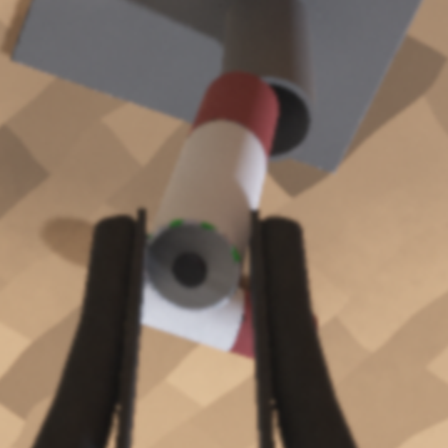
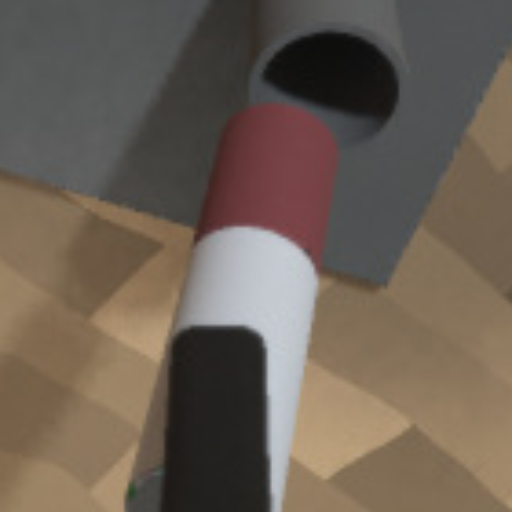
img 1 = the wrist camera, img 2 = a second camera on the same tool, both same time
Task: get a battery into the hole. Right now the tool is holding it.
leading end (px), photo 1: [240, 106]
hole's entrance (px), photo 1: [266, 120]
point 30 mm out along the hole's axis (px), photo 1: [265, 233]
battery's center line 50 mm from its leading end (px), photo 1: [190, 267]
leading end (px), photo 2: [279, 147]
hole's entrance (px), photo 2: [328, 92]
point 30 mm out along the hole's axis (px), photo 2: [345, 257]
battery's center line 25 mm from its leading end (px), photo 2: [245, 308]
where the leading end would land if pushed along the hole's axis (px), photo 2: [278, 127]
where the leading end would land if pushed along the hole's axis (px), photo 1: [241, 93]
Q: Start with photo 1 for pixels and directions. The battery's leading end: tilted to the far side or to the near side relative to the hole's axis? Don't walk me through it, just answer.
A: far side
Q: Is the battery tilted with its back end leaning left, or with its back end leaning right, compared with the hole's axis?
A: left
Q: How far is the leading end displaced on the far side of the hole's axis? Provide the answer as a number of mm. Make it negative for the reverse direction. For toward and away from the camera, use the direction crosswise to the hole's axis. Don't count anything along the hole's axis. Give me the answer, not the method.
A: -6
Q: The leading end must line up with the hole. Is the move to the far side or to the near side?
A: far side
